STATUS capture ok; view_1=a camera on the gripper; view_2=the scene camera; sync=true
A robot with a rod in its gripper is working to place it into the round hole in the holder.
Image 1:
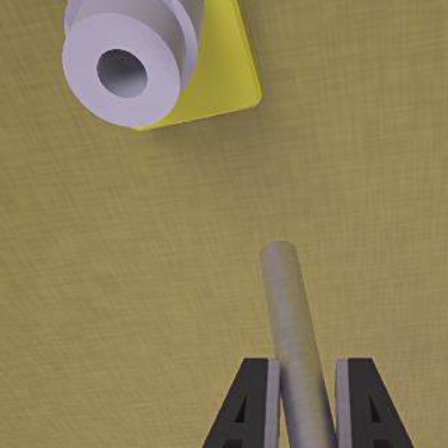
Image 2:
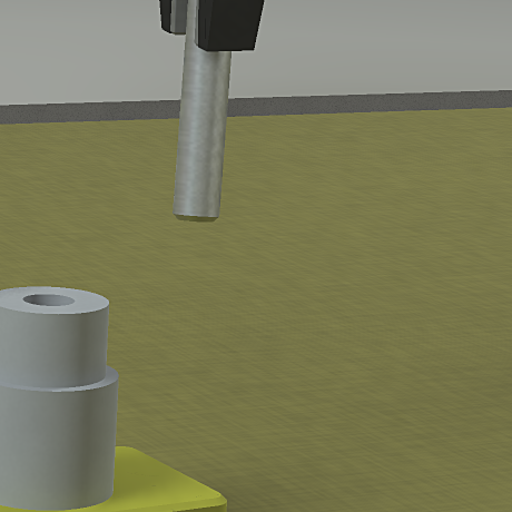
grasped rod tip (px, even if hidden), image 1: [277, 251]
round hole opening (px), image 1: [122, 74]
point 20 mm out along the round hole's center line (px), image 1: [100, 142]
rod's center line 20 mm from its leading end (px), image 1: [292, 329]
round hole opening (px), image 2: [48, 300]
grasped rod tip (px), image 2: [195, 220]
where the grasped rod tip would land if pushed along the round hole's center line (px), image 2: [193, 261]
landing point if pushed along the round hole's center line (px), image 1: [277, 229]
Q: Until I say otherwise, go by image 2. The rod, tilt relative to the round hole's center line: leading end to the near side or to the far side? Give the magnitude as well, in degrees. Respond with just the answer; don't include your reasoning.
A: 8 degrees to the near side
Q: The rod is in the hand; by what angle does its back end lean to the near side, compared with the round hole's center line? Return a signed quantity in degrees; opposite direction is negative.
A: -8
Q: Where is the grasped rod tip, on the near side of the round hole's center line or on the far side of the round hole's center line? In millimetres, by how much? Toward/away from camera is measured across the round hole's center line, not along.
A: 34 mm to the far side
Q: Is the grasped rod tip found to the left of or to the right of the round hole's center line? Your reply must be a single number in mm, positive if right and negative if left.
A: 23
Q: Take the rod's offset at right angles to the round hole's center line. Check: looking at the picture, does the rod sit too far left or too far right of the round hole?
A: Too far right
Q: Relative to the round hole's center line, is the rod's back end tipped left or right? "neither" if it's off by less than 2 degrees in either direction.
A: neither
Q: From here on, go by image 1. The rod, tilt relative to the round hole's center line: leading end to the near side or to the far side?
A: near side
